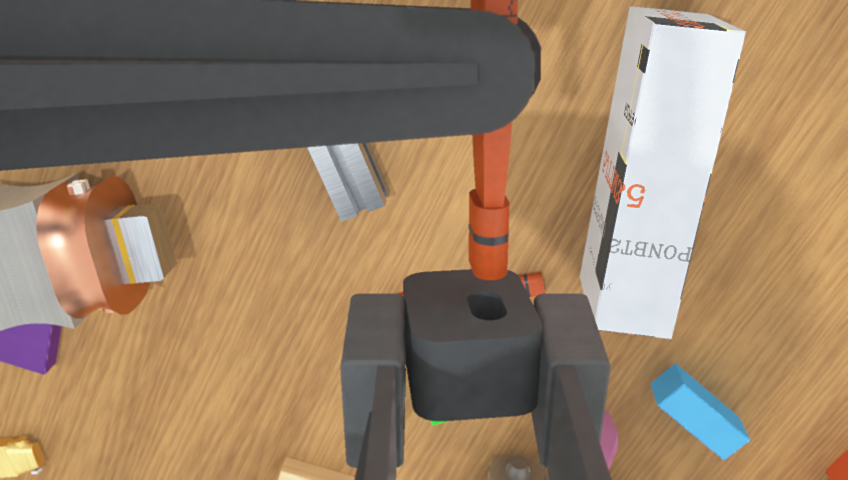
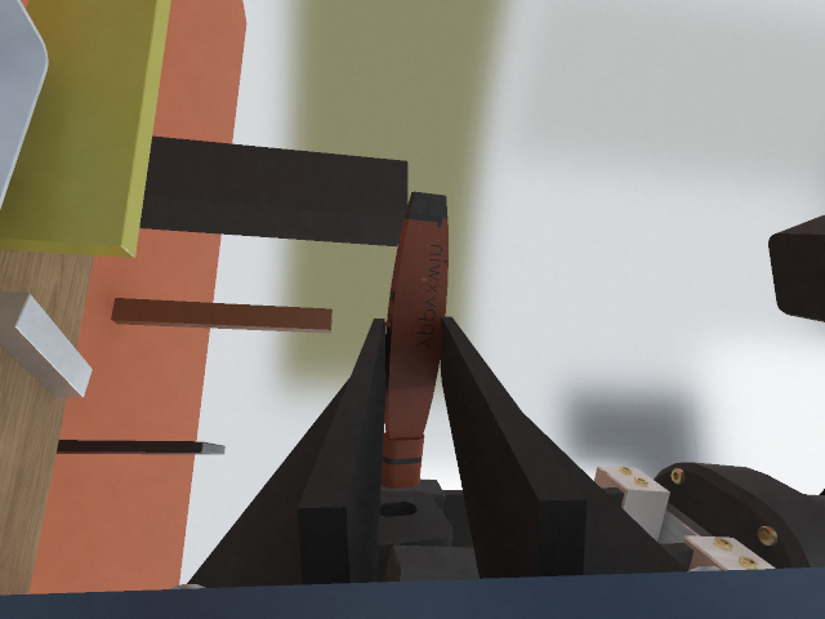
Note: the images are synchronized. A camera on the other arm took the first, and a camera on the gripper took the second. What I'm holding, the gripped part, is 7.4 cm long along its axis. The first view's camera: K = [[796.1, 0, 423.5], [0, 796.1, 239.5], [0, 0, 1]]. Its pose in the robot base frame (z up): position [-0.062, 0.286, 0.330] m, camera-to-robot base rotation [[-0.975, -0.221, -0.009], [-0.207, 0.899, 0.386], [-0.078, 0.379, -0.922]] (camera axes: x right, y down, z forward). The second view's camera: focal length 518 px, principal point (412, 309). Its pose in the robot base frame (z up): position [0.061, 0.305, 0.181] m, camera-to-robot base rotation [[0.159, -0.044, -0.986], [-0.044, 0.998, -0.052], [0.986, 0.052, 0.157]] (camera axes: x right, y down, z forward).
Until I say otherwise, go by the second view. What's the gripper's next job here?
It's lined up and straight, so guide it straight in.

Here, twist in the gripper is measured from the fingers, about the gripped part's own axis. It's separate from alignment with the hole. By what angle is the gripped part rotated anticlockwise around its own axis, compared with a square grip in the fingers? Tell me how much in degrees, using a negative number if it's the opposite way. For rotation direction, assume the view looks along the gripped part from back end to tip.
+17
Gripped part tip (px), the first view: (487, 267)
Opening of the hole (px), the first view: (486, 305)
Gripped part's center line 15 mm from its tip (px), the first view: (489, 187)
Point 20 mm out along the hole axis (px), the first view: (489, 201)
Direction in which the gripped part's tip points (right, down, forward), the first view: [0.01, 0.92, 0.40]
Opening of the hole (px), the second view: (396, 509)
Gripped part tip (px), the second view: (399, 482)
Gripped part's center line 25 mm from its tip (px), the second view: (408, 391)
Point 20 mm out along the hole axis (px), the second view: (403, 437)
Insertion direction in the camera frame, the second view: [-0.10, 0.98, 0.16]
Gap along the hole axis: 8 mm
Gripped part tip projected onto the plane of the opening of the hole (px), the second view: (396, 509)
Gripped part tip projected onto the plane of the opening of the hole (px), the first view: (486, 305)
